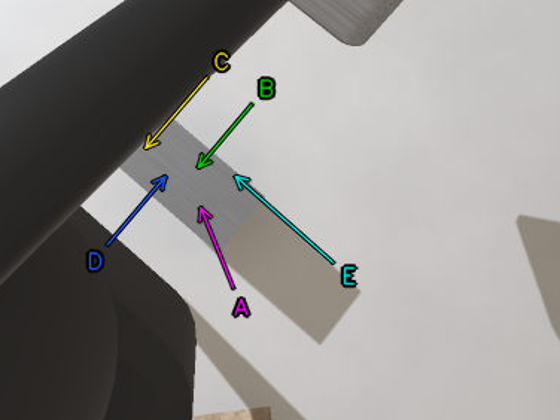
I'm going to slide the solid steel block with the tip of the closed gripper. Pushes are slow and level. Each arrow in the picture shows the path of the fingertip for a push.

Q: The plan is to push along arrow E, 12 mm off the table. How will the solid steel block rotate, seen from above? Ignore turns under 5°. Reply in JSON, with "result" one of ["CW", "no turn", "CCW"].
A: {"result": "CCW"}
